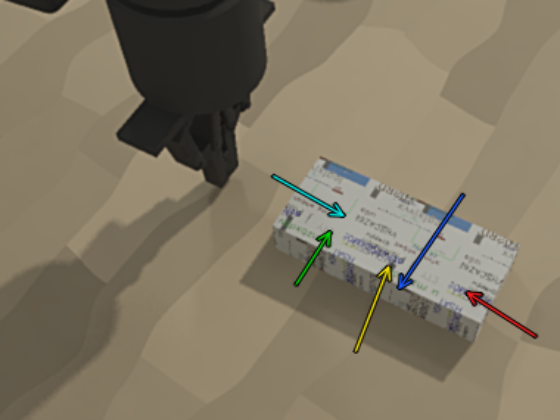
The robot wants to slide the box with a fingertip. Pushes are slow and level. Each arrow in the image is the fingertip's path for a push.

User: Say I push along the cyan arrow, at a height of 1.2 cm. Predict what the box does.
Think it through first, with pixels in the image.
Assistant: The push goes from (273, 176) to (342, 215).
In the image, it goes mostly right.
The center of mass is at (394, 246).
The push's line passes through the center of mass.
Pushing right, through the center of mass, slides it with almost no turn.
Answer: It slides along with almost no turn.
